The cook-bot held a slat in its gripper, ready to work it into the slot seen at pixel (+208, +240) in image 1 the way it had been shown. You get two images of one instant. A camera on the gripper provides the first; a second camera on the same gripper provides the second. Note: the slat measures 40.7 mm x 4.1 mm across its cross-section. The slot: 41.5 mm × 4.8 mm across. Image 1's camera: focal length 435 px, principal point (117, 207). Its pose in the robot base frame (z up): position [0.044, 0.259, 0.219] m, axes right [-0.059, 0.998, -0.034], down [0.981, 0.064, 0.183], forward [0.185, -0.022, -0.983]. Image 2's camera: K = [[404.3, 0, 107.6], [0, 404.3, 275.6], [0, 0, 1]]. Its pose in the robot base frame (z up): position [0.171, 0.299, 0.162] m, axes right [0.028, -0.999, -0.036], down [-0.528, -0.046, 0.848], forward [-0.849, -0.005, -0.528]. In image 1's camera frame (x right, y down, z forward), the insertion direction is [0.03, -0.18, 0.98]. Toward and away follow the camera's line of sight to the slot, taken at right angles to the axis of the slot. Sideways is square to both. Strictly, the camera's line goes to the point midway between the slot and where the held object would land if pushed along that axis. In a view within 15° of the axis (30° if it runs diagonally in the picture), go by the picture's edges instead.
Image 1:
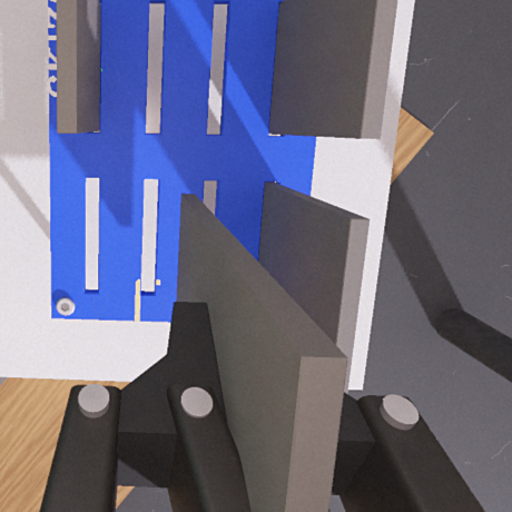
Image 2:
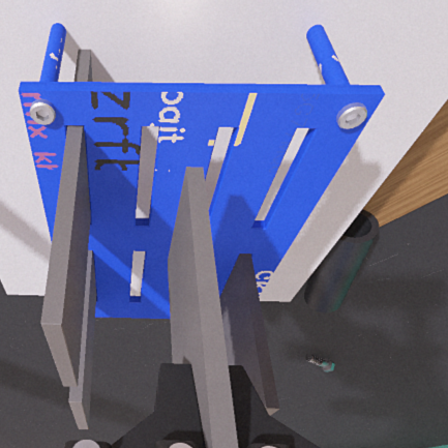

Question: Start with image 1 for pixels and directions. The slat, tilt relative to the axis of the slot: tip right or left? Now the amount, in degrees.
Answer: 0 deg
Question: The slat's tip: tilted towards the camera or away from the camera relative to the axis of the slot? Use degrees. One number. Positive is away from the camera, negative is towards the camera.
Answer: 0
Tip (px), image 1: (184, 257)
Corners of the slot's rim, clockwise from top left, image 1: (204, 180), (218, 181), (211, 296), (198, 296)
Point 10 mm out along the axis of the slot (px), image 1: (213, 248)
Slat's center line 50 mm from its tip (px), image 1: (213, 331)
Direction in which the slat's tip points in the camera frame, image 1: [0.03, -0.18, 0.98]
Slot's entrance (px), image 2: (146, 183)
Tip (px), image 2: (182, 220)
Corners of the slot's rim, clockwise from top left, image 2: (142, 127), (160, 127), (148, 226), (135, 226)
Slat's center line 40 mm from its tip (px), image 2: (193, 354)
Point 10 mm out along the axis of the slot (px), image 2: (146, 208)
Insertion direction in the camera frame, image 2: [0.04, -0.85, 0.53]
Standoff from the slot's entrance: 15.8 mm
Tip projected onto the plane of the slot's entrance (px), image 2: (179, 180)
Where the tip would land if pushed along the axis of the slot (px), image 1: (179, 244)
